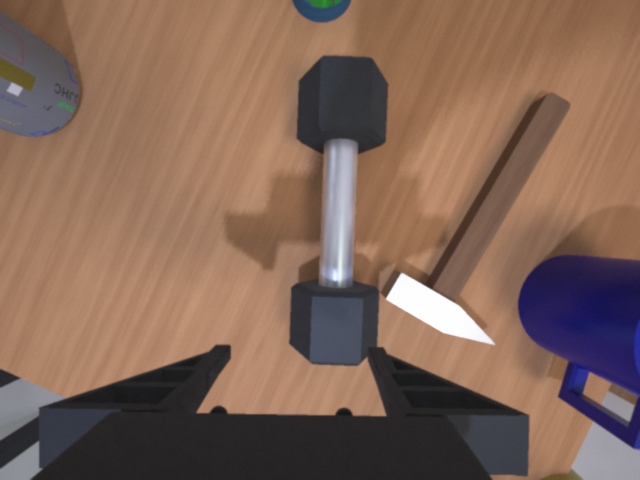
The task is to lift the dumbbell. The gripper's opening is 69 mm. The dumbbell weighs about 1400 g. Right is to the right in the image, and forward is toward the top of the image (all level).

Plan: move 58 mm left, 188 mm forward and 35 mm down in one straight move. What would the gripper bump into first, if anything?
Nothing

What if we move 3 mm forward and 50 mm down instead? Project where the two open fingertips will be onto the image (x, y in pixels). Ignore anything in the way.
(254, 316) and (355, 318)

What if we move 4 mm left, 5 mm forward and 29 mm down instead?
(239, 324) and (352, 326)

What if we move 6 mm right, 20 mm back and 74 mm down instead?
(269, 338) and (358, 339)

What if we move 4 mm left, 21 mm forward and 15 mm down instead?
(232, 304) and (355, 306)

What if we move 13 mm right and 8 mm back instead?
(256, 367) and (393, 369)

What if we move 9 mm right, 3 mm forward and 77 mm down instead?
(274, 307) and (362, 308)

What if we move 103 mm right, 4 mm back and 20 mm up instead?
(454, 381) and (614, 383)

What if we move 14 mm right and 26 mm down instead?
(267, 334) and (383, 336)
